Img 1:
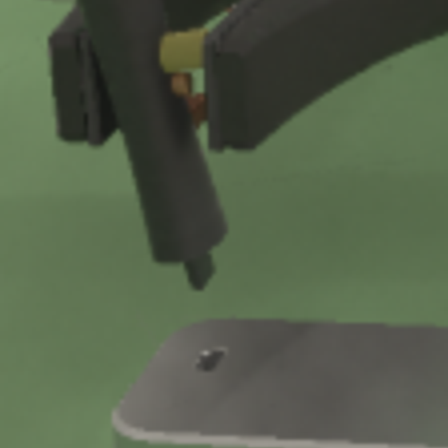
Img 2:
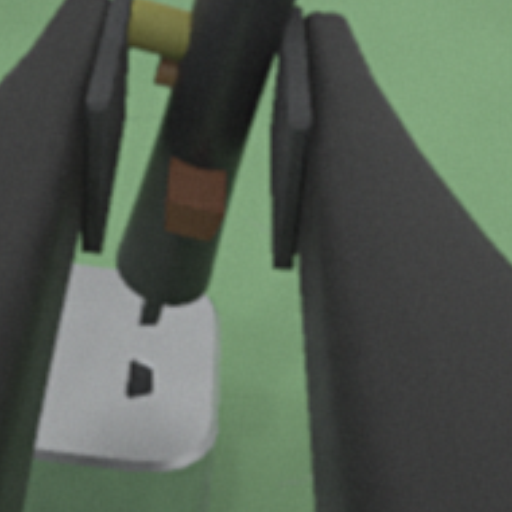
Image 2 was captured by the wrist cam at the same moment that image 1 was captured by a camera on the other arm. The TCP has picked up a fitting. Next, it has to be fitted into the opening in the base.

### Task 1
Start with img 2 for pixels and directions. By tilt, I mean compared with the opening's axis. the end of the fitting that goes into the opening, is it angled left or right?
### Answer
left
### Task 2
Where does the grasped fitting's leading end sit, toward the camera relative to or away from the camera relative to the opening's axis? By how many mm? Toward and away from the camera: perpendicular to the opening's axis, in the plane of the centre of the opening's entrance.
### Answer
1.2 mm toward
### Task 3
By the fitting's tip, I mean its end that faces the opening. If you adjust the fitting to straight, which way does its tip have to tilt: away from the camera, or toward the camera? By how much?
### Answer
Away from the camera, 3 degrees
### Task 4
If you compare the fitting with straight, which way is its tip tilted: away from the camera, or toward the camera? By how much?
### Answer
Toward the camera, 3 degrees
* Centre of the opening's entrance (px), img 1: (209, 359)
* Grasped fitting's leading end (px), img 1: (202, 281)
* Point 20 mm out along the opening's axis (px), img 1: (192, 189)
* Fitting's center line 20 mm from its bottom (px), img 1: (153, 112)
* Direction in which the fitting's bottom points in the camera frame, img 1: [0.22, 0.92, 0.34]
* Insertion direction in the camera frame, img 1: [0.05, 0.94, 0.32]
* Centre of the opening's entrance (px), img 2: (140, 378)
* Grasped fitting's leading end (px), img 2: (149, 312)
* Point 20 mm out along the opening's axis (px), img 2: (156, 199)
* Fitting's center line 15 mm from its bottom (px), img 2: (192, 168)
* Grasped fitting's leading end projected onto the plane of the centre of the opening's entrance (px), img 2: (143, 387)
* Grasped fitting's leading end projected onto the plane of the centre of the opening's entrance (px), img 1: (209, 355)
